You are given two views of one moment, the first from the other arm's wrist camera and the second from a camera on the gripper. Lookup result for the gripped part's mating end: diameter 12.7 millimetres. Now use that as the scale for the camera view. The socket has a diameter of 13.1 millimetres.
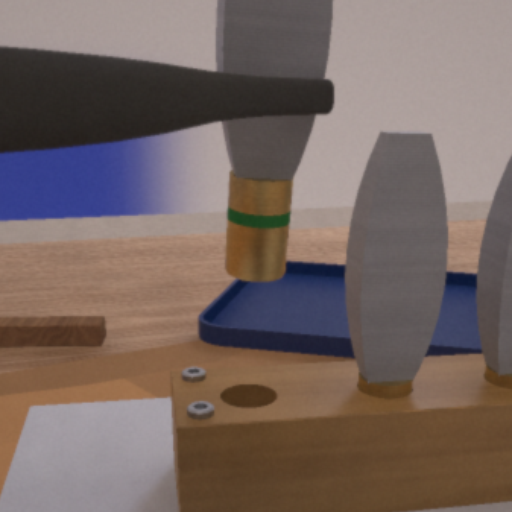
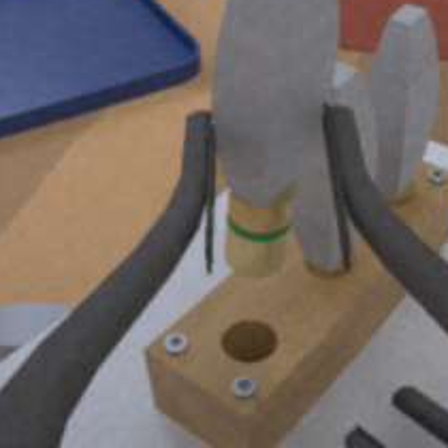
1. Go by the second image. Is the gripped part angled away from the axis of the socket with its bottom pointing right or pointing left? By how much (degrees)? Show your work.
Bottom at [254, 256]
50 mm back along its center line: [277, 54]
If it were straight, that would be at [246, 50]
The difference has a component of 30.5 px right
At about 5.94 px/mm, that's 30.5 / 5.94 = 5.1 mm
Its top leans asin(5.1 / 50) = 6° that way, so its bottom points left
So: 6° left
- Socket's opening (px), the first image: [248, 395]
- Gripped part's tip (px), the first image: [254, 271]
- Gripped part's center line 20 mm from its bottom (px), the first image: [261, 175]
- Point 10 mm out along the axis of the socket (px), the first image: [248, 354]
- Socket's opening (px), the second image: [249, 341]
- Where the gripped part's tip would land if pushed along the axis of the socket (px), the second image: [257, 341]
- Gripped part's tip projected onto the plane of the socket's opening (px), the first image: [254, 397]
